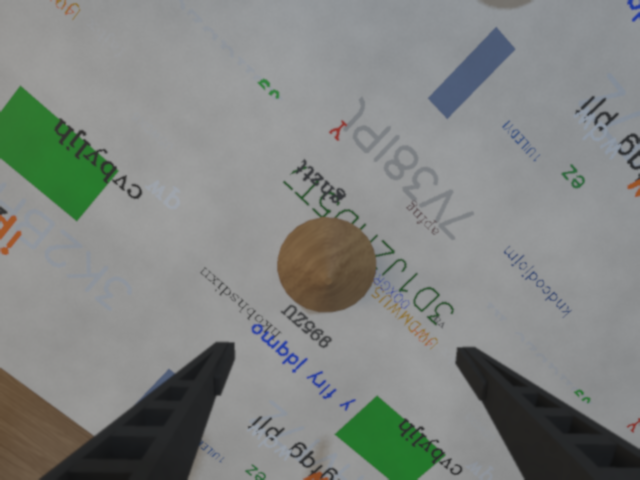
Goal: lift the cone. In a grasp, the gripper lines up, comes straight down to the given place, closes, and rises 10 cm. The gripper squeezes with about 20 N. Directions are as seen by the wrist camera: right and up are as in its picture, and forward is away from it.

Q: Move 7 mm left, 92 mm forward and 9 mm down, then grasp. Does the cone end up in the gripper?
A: No

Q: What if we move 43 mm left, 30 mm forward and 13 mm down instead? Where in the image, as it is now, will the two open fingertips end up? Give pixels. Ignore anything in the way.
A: (134, 362) and (309, 365)

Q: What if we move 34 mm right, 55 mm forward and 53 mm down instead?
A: (342, 437) and (490, 440)

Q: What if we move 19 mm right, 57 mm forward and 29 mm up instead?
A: (306, 245) and (453, 249)

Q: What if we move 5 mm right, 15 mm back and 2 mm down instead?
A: (242, 375) and (493, 380)
